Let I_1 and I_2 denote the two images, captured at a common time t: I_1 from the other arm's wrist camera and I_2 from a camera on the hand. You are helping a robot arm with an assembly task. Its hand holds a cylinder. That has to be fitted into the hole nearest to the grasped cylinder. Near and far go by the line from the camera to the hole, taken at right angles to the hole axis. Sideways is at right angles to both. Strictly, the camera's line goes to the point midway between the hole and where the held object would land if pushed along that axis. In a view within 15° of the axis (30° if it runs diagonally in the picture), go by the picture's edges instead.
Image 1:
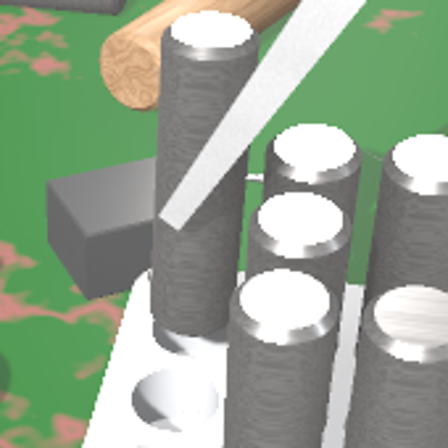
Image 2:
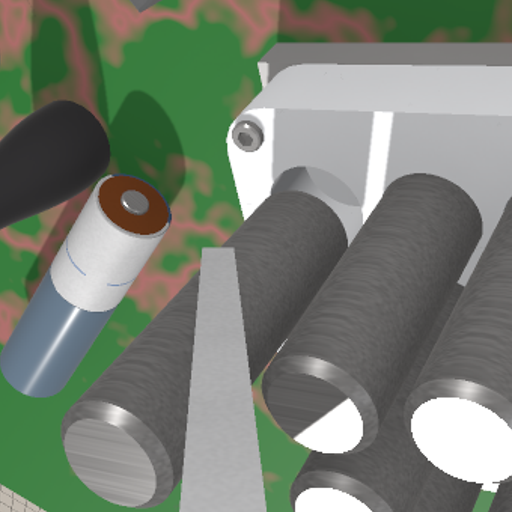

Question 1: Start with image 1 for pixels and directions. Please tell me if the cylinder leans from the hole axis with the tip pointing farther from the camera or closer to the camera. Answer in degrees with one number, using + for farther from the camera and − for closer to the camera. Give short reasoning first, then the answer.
If it were straight, the cylinder would be seen about 47° from end-on
It's seen about 52° from end-on
Its rear end leans 52 - 47 = 5° farther from the camera, so its tip points closer to the camera
Answer: -5

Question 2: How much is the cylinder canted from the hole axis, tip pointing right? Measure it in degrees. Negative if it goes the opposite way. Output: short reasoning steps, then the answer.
Tip at (191, 315)
50 mm back along its center line: (205, 107)
If it were straight, that would be at (196, 119)
The difference has a component of 8.9 px right
At about 5.34 px/mm, that's 8.9 / 5.34 = 1.7 mm
Its rear end leans asin(1.7 / 50) = 2° that way, so its tip points left
Answer: -2

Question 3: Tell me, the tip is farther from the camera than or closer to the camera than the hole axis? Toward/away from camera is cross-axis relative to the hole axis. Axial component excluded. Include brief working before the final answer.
Image 1: tip at (191, 315), hole at (193, 328)
Image 2: tip at (304, 230), hole at (315, 209)
Let g be the gap along the axis, d the offset away from image 1's camera, and s the offset to the right in image 1
s ≈ -0.5 mm
In image 1 it looks 2.7 mm out along the axis: 0.73 g + 0.68 d = 2.7
In image 2 it looks 4.2 mm out along the axis: 0.67 g - 0.49 d - 0.56 s = 4.2
Solving: g = 4.9 mm, d = -1.3 mm
Answer: closer
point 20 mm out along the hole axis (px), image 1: (195, 257)
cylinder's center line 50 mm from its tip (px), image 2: (167, 394)
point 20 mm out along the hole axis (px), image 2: (268, 273)
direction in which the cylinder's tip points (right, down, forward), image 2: [0.46, -0.44, 0.77]
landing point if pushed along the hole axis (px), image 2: (315, 215)
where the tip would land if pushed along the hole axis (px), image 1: (191, 332)

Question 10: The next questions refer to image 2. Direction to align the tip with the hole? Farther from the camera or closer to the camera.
closer

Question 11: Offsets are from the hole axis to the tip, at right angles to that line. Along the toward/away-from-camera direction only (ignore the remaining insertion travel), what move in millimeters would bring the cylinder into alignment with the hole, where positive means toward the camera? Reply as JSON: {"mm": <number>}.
{"mm": 1.2}
